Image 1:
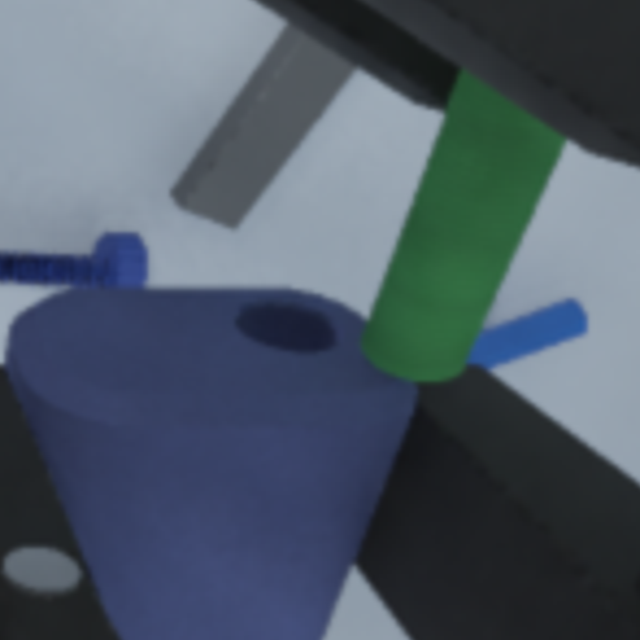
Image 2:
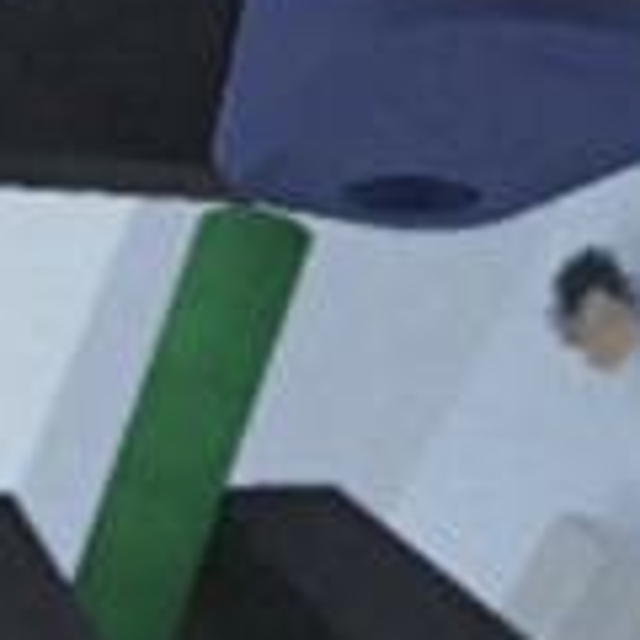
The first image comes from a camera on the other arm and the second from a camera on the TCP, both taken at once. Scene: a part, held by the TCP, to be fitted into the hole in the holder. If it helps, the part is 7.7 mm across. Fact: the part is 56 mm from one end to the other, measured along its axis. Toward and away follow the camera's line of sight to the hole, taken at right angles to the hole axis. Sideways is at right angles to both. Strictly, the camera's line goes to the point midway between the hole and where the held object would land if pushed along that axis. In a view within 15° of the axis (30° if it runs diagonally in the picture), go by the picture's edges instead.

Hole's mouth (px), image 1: (287, 325)
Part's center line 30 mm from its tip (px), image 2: (112, 633)
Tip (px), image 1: (412, 350)
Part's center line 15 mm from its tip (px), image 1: (482, 180)
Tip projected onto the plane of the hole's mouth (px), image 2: (260, 206)
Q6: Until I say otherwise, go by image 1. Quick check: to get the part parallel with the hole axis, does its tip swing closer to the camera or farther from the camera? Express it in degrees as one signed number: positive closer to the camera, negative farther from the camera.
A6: 9
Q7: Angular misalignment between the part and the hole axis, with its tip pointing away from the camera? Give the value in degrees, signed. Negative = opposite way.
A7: 9
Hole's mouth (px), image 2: (409, 198)
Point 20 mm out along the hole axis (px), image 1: (360, 86)
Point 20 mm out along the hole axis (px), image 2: (340, 499)
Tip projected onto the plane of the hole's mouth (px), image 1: (405, 367)
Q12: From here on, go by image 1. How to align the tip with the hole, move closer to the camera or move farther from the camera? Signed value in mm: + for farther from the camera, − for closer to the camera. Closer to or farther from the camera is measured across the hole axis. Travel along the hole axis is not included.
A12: 2.4
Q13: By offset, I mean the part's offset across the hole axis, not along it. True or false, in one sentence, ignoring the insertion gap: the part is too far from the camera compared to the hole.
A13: False, it is not too far from the camera.
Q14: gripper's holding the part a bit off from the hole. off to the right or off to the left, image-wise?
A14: to the right
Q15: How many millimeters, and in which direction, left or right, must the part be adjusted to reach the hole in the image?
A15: 9.4 mm, left
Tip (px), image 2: (255, 229)
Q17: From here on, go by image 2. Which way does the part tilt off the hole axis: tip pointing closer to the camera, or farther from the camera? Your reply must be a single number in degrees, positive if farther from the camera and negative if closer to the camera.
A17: 6
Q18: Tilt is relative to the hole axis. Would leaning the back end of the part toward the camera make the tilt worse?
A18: Yes
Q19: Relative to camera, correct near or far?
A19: Near
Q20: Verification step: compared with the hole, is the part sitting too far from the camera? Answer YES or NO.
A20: YES
